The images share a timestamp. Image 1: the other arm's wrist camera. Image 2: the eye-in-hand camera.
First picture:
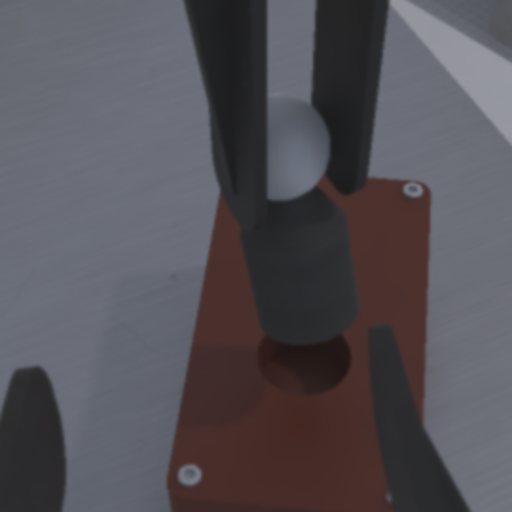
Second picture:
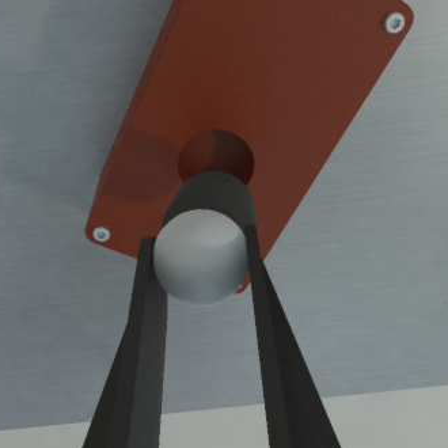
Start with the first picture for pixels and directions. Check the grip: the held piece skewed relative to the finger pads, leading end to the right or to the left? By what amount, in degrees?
right, 3°
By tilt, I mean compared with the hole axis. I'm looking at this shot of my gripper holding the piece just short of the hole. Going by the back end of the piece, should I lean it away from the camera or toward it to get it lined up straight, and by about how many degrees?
Toward the camera, 13°
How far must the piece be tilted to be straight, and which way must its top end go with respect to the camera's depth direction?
13 degrees, top end toward the camera
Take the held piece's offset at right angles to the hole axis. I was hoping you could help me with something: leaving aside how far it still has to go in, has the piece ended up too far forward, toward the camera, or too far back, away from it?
forward
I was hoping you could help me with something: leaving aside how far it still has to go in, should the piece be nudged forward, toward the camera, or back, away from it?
back
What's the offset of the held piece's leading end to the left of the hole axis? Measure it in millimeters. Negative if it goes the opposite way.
-0.6
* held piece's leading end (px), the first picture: [308, 313]
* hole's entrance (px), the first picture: [304, 356]
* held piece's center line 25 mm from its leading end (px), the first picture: [292, 224]
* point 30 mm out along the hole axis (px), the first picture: [308, 280]
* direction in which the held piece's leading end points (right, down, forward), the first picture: [0.16, 0.71, 0.68]
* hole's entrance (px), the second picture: [216, 165]
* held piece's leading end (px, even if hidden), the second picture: [214, 211]
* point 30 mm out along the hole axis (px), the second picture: [218, 213]
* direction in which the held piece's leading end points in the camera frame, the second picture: [0.02, -0.33, 0.94]
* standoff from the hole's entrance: 22.5 mm
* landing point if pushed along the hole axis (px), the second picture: [213, 176]
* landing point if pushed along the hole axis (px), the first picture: [305, 368]
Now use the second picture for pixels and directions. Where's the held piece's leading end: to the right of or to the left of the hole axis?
left
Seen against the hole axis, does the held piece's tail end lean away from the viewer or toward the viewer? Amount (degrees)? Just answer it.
toward, 17°
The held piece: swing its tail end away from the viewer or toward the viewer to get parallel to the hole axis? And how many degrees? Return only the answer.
away, 17°
